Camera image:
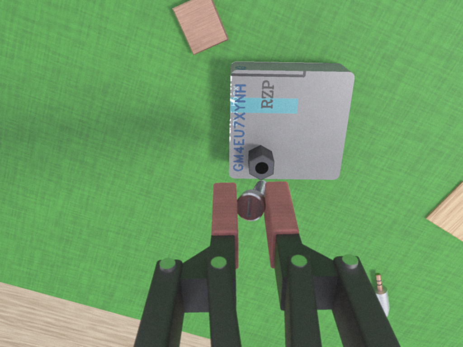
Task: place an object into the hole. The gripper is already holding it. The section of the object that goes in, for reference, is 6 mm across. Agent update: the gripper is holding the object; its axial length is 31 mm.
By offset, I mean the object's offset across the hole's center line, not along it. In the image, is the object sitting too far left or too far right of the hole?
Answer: Left
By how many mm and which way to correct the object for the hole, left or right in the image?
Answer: 1 mm right
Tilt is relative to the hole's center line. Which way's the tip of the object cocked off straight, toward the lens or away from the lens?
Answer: Away
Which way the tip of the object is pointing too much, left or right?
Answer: It points too much to the right.
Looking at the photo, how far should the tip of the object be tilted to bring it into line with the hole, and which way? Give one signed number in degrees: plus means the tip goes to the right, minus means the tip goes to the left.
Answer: -11°
